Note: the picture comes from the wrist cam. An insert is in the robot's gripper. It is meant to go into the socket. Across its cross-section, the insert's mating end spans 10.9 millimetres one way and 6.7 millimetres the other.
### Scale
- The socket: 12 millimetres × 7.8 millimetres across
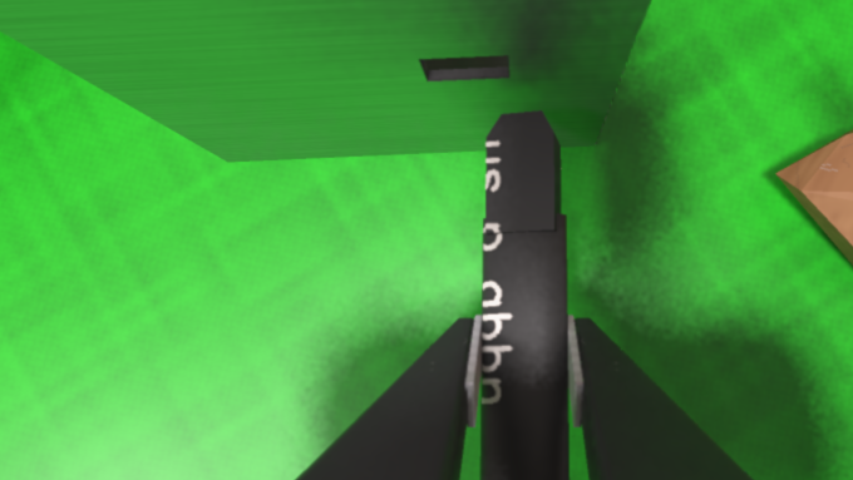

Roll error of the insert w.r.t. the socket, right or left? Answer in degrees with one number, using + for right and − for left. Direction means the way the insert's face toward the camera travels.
-12
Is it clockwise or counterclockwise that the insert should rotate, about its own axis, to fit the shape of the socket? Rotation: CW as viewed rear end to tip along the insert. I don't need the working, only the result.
Clockwise
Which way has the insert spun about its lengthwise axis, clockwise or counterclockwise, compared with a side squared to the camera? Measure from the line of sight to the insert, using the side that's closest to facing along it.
Counterclockwise
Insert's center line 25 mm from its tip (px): (524, 268)
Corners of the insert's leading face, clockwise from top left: (501, 113), (541, 110), (546, 120), (507, 123)
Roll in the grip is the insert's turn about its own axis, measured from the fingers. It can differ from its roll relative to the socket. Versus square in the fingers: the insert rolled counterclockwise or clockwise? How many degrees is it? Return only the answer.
12° counterclockwise
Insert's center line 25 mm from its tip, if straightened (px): (531, 269)
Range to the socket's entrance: 10.1 cm
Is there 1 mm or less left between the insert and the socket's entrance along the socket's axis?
No
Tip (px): (524, 117)
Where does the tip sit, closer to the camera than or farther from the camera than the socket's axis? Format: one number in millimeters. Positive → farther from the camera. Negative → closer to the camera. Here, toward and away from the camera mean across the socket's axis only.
+11.8
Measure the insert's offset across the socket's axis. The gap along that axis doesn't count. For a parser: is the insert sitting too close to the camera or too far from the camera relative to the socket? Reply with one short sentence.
It is too far from the camera.
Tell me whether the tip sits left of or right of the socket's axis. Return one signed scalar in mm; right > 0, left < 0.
+8.6
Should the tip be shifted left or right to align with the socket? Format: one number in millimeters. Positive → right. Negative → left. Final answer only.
-8.6
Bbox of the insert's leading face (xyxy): [501, 110, 546, 123]
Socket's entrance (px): (466, 69)
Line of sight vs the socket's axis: 68°
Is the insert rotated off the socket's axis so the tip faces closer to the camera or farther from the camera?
Farther
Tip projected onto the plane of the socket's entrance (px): (523, 95)
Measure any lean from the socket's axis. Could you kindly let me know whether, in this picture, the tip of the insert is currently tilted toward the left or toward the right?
The tip is tilted toward the right.
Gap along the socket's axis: 3.6 mm
